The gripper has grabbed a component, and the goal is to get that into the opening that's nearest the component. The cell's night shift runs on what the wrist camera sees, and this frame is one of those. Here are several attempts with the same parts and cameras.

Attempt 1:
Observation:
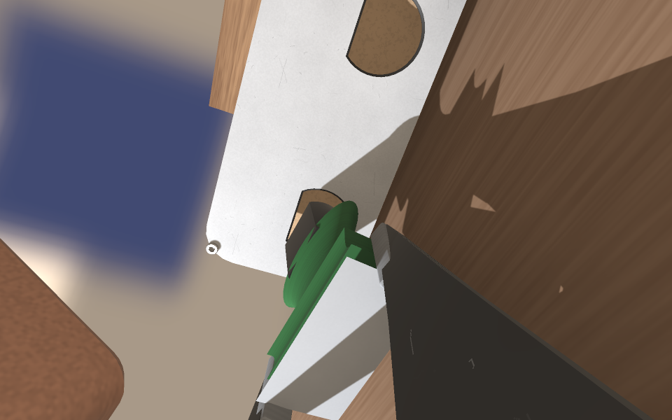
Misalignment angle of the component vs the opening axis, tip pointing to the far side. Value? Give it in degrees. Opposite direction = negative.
-2
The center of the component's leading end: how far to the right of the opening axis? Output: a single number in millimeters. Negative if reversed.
-1
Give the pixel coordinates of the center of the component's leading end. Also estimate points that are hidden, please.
(312, 229)
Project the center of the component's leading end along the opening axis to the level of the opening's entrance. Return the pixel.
(312, 226)

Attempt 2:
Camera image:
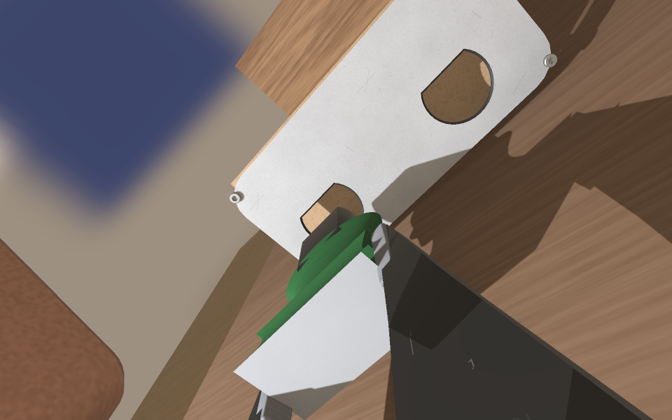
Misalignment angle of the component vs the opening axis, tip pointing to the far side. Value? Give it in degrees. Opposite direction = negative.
0
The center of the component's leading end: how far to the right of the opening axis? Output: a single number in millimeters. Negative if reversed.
1
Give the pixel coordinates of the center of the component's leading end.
(333, 234)
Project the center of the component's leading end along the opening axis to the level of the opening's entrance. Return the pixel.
(333, 215)

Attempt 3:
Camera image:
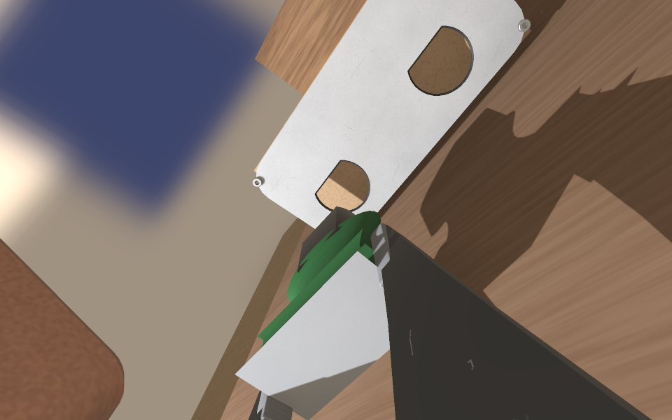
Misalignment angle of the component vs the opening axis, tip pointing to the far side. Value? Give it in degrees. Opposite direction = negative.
3
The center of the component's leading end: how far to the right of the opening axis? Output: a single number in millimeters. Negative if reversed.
-1
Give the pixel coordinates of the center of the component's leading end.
(332, 234)
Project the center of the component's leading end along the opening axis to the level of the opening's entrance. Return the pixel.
(339, 190)

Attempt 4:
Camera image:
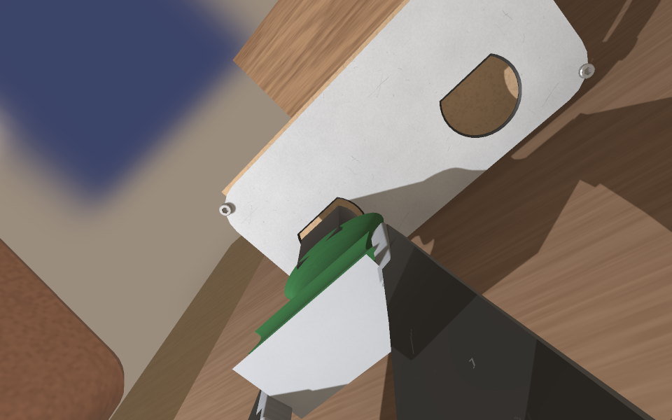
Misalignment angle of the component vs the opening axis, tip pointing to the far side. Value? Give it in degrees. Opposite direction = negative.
0
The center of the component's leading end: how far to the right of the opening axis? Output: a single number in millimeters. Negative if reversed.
0
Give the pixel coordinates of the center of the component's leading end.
(332, 233)
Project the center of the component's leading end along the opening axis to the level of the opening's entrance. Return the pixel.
(332, 231)

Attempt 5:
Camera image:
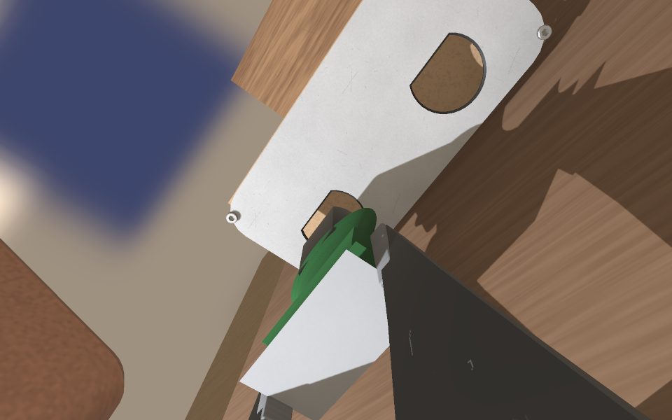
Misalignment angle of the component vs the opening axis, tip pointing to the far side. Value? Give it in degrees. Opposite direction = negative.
0
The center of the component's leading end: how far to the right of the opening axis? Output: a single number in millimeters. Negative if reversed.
0
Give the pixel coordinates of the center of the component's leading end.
(332, 234)
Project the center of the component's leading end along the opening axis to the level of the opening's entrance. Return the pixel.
(333, 222)

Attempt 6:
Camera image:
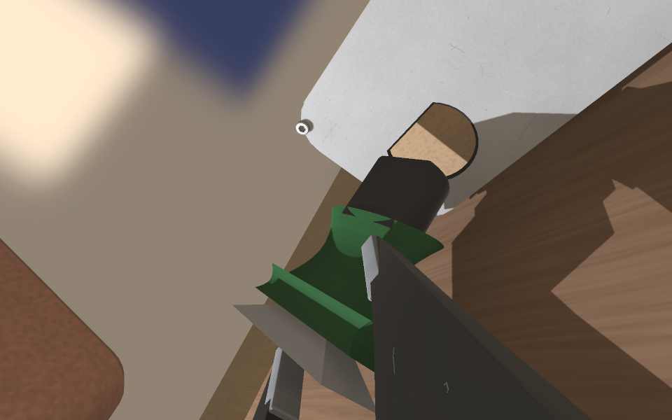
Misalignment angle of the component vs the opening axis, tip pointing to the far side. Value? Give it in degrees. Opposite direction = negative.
-29
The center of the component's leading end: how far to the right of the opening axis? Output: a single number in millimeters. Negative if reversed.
-4
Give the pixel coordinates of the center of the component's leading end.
(414, 171)
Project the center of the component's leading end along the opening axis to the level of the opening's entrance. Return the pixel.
(417, 157)

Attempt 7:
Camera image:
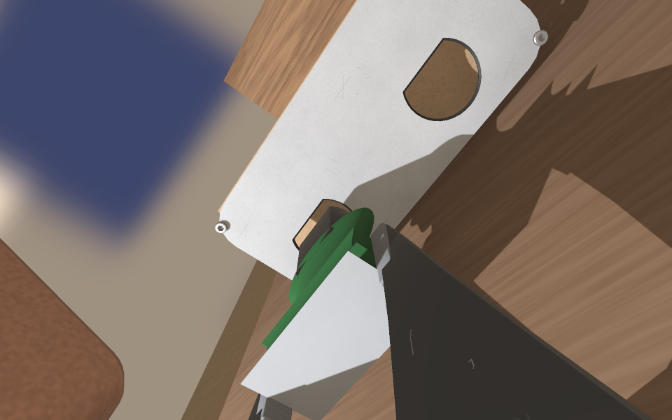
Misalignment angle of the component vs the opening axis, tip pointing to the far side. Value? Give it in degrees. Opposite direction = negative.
0
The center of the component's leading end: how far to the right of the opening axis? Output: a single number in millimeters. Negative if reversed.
2
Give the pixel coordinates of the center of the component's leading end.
(329, 234)
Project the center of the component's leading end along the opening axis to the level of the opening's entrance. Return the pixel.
(329, 226)

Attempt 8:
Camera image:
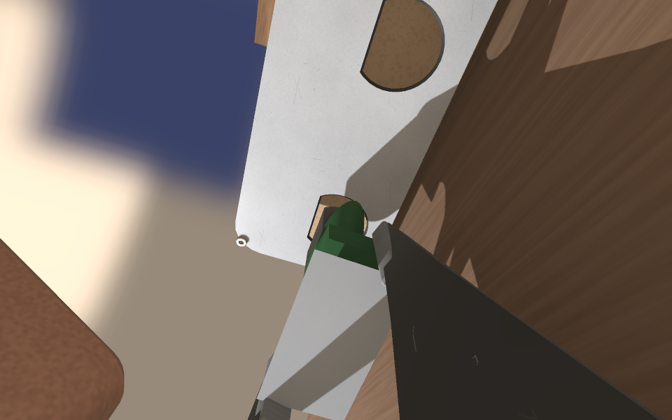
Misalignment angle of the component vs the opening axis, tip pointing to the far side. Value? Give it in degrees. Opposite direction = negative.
14
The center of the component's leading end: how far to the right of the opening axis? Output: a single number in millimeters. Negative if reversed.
0
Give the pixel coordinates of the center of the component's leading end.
(332, 234)
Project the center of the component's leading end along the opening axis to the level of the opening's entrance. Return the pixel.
(335, 220)
